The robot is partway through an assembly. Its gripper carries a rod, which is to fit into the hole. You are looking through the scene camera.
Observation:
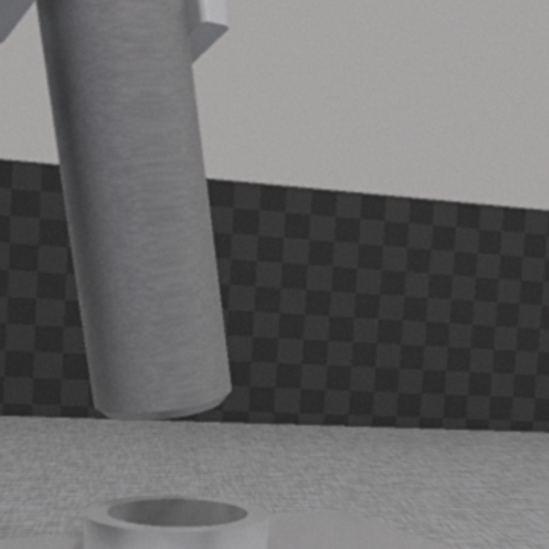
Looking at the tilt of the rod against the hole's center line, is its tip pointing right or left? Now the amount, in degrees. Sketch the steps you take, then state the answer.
Tip at (165, 407)
50 mm back along its center line: (130, 142)
If it were straight, that would be at (178, 144)
The difference has a component of 47.6 px left
At about 5.66 px/mm, that's 47.6 / 5.66 = 8.4 mm
Its back end leans asin(8.4 / 50) = 10° that way, so its tip points right
Answer: Right, 10°
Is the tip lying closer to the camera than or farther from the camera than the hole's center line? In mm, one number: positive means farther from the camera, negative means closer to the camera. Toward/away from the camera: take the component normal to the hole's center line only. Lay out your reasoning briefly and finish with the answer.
Tip at (165, 407), hole at (178, 512)
Gap along the axis ≈ 19.2 mm
Pushed straight in, it lands at (160, 505)
Its miss has a component of 6.3 px farther from the camera
Scale that way ≈ 1.07 px/mm
Offset = 6.3 / 1.07 = 5.9 mm
Answer: 5.9
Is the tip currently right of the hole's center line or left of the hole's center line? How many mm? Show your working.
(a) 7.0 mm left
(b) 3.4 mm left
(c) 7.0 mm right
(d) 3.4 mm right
Tip at (165, 407), hole at (178, 512)
Gap along the axis ≈ 19.2 mm
Pushed straight in, it lands at (160, 505)
Its miss has a component of 18.5 px left
Scale that way ≈ 5.46 px/mm
Offset = 18.5 / 5.46 = 3.4 mm
Answer: b
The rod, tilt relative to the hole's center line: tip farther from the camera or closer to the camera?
Farther
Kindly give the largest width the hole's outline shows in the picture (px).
141 px
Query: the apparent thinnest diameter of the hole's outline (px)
28 px
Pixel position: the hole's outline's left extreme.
(106, 511)
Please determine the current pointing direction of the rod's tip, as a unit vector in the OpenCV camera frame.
[0.07, 0.98, 0.20]
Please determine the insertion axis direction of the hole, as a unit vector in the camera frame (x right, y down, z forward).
[-0.07, 0.99, 0.07]
